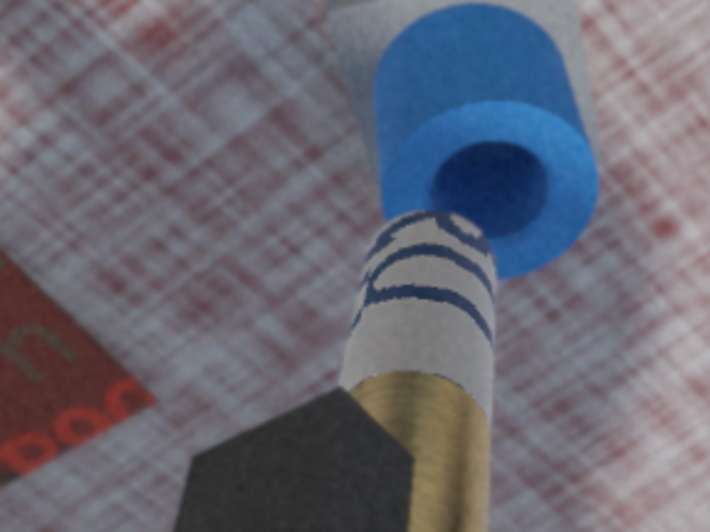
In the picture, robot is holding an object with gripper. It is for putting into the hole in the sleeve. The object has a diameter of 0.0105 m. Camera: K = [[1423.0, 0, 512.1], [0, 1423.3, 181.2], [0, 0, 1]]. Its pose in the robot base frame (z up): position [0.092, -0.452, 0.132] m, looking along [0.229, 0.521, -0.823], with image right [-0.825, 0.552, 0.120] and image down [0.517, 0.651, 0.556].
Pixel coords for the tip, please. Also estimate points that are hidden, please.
[430, 267]

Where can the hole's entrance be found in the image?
[491, 195]

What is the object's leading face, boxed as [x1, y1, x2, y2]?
[367, 210, 493, 321]

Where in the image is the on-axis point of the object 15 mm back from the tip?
[418, 370]

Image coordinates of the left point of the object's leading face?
[368, 273]

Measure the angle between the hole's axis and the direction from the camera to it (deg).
35

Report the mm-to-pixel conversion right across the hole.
10.8

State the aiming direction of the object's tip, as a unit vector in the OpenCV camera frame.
[0.01, -0.43, 0.90]

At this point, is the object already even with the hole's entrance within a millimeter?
No

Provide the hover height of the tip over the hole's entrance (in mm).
17.6

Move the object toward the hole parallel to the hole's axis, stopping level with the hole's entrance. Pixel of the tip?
[416, 148]

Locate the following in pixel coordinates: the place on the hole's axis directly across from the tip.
[514, 315]

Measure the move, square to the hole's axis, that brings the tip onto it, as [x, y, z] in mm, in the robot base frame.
[-2.4, 8.4, 0.0]

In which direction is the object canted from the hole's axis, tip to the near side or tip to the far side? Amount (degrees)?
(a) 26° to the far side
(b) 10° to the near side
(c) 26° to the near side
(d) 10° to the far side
d

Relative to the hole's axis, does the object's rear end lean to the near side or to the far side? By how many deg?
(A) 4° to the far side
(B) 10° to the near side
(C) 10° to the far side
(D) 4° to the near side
B

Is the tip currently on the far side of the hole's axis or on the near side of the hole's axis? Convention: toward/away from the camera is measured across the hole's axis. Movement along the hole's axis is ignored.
Near side

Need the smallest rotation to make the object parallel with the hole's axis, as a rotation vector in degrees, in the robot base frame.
[-11, -1, 0]

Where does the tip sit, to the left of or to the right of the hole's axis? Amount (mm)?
6.1 mm left

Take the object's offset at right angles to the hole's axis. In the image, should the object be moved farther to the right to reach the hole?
Yes

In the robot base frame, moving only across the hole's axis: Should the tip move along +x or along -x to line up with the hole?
-x

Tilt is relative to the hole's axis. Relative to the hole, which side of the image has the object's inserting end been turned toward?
Right

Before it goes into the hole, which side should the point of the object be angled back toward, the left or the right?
It should be angled back toward the left.

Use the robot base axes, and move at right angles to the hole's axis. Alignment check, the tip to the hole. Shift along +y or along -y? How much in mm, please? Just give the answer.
8.4 mm +y

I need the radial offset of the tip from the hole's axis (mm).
8.8
